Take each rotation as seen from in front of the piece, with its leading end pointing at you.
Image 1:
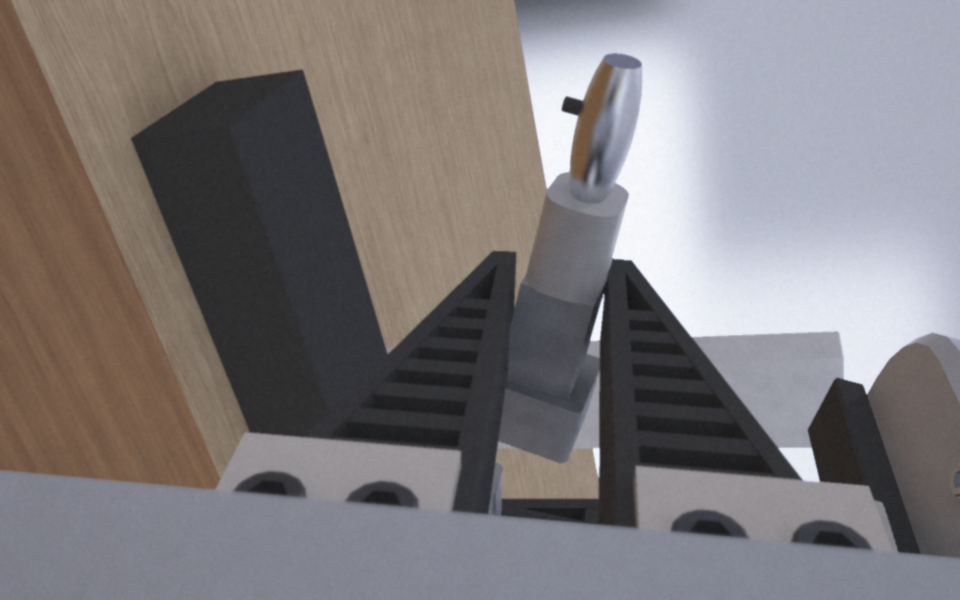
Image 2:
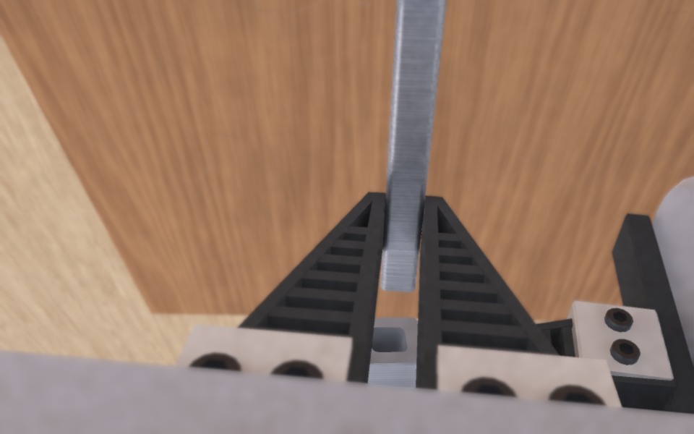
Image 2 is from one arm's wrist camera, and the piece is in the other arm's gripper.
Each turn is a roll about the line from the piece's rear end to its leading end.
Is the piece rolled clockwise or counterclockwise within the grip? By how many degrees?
Counterclockwise, 12.4°
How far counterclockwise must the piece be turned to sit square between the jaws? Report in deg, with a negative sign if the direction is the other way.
-12.4
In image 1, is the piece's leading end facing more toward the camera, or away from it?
Away
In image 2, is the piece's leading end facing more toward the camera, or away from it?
Toward
